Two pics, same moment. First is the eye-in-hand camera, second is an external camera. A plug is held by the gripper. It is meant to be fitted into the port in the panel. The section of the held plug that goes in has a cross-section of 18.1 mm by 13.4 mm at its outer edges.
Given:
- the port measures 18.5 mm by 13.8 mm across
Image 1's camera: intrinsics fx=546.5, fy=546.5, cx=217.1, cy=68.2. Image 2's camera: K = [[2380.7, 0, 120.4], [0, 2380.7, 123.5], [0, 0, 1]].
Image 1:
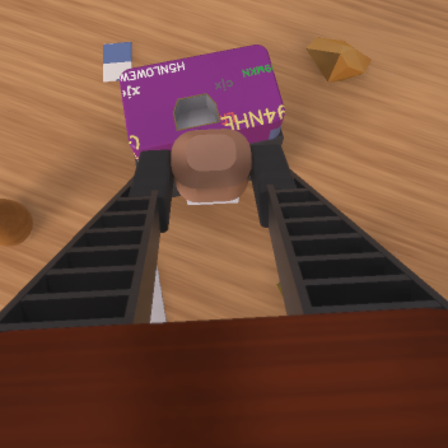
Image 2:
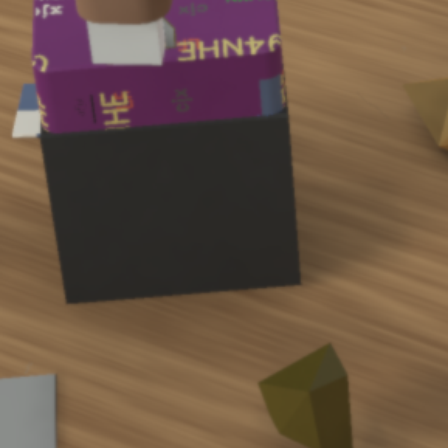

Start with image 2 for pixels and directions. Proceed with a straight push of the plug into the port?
No. Twist the plug 9° anticlockwise, as seen from its back end. Shift the plug 3 mm to the right and 41 mm further from the camera. Then slide it straight in.
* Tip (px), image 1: x=212, y=185
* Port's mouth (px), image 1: x=195, y=111
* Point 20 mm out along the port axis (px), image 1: x=193, y=92
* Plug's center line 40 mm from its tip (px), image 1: x=211, y=154
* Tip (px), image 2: x=130, y=48
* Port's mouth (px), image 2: x=140, y=34
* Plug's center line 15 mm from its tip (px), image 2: x=125, y=3
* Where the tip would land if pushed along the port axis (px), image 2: x=140, y=127
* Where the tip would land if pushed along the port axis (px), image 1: x=213, y=202
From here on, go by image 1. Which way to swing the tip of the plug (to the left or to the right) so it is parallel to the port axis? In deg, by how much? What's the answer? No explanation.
0°
